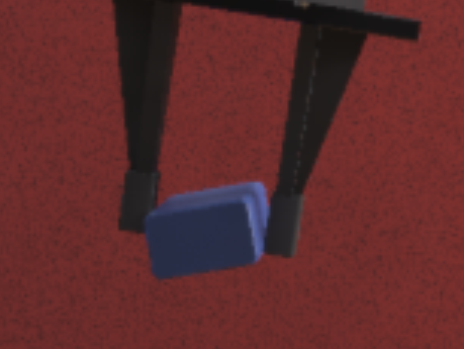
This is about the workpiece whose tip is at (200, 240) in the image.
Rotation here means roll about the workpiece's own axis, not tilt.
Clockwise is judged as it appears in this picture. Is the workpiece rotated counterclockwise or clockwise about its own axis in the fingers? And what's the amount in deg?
counterclockwise, 19°
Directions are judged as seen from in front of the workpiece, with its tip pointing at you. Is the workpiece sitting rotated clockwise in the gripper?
no
